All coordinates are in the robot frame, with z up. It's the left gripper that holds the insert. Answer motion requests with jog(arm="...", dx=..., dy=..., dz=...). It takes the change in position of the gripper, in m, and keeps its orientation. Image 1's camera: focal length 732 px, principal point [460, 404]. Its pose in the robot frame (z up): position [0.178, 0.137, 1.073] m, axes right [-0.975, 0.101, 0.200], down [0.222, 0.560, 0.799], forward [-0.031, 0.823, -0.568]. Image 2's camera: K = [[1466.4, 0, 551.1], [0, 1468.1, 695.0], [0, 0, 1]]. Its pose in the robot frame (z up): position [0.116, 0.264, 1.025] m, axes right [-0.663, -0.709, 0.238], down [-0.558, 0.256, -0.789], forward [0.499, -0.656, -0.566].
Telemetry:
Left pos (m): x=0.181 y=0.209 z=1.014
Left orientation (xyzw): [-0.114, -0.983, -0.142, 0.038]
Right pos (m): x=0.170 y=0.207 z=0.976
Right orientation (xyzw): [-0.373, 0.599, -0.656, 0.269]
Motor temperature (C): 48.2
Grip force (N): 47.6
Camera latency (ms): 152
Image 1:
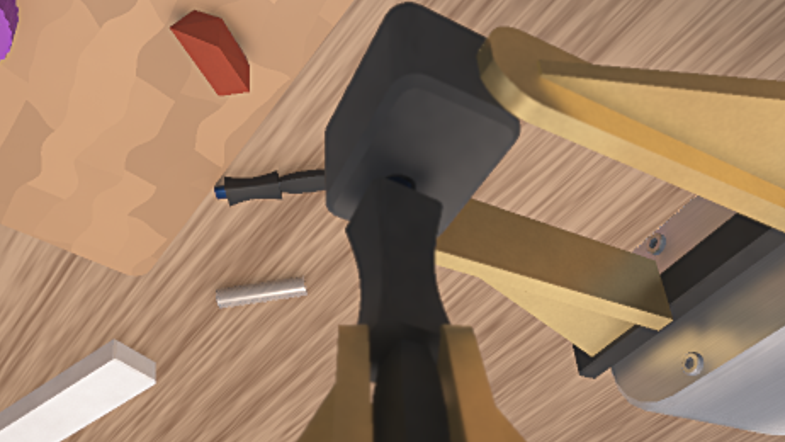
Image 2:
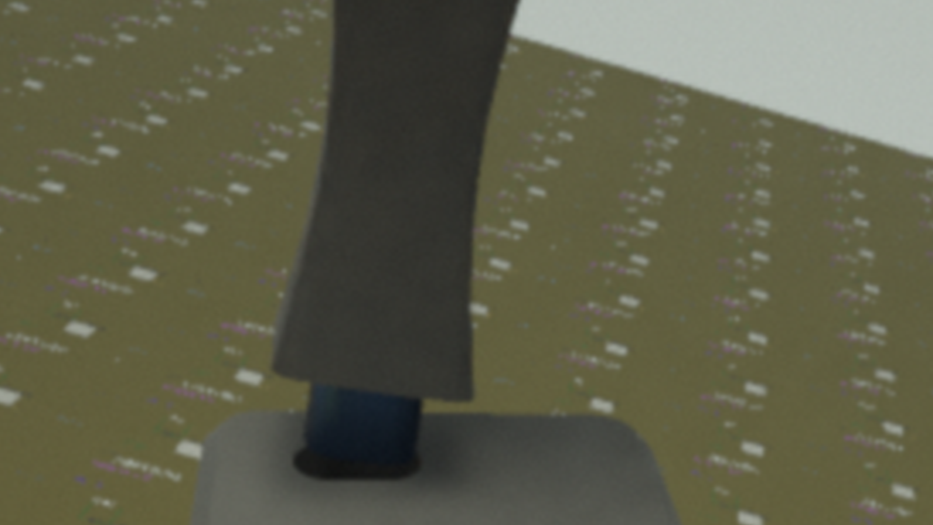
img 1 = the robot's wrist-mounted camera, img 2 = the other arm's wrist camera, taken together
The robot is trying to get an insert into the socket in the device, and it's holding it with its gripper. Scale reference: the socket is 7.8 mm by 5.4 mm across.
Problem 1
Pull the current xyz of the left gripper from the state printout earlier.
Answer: x=0.181 y=0.209 z=1.014
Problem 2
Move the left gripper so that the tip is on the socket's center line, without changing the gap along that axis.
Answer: jog(arm="left", dx=0.000, dy=0.000, dz=0.000)
